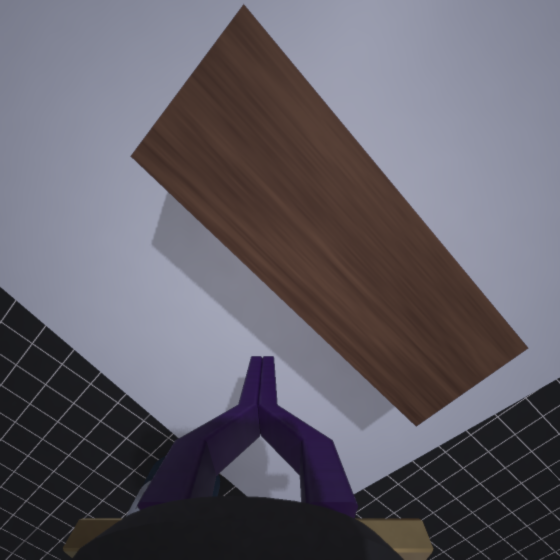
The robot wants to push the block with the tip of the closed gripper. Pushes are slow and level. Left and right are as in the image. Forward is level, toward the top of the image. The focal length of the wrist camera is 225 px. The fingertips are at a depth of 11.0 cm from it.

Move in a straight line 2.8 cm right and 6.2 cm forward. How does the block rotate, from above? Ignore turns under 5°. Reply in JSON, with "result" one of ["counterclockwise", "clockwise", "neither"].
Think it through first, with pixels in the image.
The push goes from (263, 372) to (326, 244).
In the image, it goes mostly up.
The center of mass is at (338, 255). Projected to the push's height, it's at (345, 259).
The push's line passes left of the center of mass.
Pushing up, left of the center of mass, turns it clockwise.
Answer: {"result": "clockwise"}
